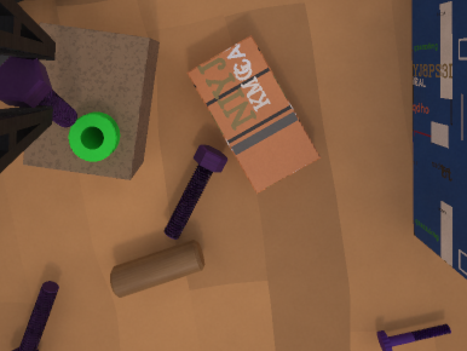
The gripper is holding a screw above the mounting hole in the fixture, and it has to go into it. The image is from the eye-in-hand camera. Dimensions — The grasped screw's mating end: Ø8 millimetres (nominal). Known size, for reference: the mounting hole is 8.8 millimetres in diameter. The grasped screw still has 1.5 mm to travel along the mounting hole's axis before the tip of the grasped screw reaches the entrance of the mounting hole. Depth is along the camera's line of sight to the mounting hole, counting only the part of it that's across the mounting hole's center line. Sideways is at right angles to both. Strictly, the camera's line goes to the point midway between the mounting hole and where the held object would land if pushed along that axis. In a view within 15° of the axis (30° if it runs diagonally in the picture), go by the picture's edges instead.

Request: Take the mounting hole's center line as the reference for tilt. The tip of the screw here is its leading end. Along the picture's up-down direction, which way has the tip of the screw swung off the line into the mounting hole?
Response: Downward

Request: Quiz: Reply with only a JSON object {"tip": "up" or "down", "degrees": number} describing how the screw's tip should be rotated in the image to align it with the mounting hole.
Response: {"tip": "up", "degrees": 19}

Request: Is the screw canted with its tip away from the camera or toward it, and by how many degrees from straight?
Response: Tip away from the camera, 12°

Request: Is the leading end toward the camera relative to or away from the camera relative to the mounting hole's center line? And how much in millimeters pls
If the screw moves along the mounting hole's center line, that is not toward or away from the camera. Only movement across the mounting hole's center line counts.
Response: Away, 4.6 mm

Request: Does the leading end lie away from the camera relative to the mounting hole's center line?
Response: Yes
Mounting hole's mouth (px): (92, 137)
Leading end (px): (67, 117)
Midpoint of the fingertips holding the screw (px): (44, 82)
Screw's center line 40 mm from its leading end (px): (21, 81)
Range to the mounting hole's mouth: 15.3 cm
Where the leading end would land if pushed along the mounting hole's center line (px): (68, 117)
